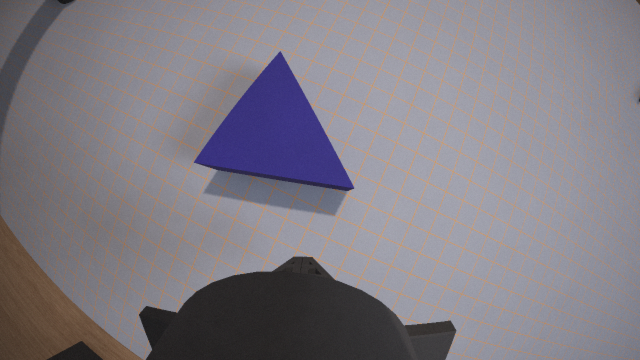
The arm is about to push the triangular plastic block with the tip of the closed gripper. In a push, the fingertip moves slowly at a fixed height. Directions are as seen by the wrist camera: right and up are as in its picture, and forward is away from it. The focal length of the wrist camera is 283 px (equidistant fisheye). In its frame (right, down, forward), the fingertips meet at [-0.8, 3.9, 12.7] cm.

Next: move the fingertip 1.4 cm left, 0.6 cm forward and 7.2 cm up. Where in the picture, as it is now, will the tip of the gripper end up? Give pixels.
[275, 112]

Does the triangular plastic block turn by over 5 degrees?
Yes

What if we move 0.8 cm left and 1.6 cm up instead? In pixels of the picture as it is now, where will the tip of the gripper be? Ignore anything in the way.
[284, 230]

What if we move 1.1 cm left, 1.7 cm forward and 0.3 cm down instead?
[285, 261]

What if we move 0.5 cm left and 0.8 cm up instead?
[291, 246]

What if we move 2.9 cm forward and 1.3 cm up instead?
[305, 227]
